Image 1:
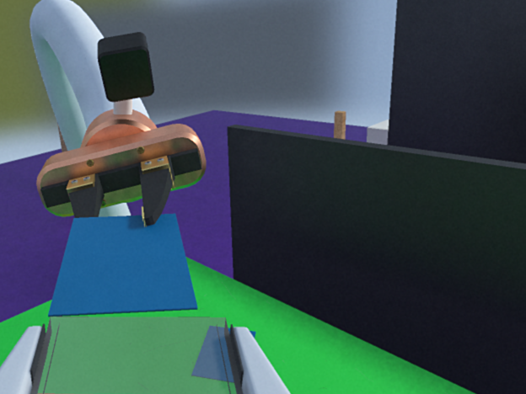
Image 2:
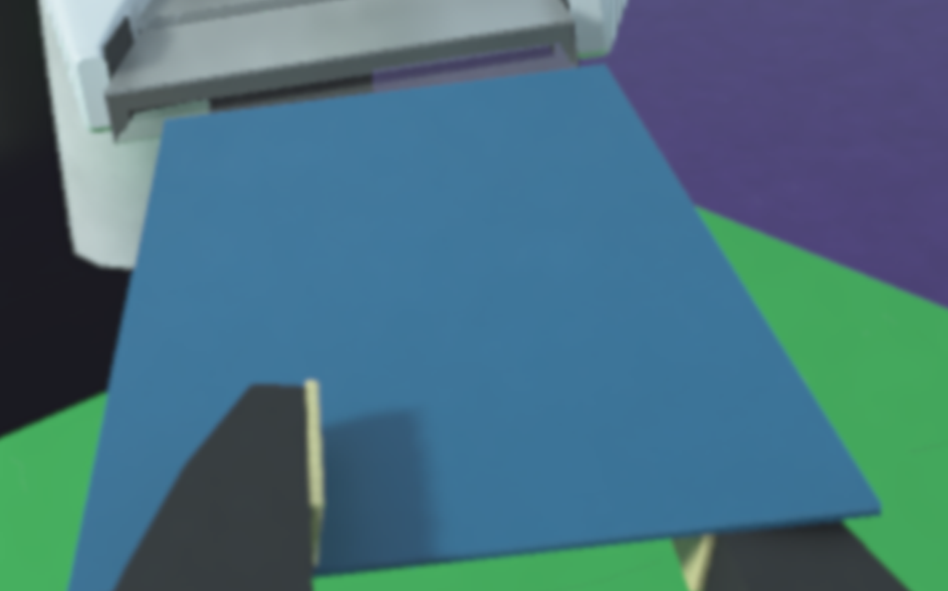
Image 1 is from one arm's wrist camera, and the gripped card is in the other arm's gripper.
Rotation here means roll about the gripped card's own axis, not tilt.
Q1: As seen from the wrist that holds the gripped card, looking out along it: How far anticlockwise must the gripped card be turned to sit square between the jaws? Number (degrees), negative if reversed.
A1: -12

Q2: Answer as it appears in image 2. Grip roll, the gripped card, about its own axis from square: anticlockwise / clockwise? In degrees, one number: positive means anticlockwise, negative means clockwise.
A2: 12

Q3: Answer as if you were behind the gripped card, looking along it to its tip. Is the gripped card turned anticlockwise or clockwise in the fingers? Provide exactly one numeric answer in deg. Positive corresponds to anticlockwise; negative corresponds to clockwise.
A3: 12
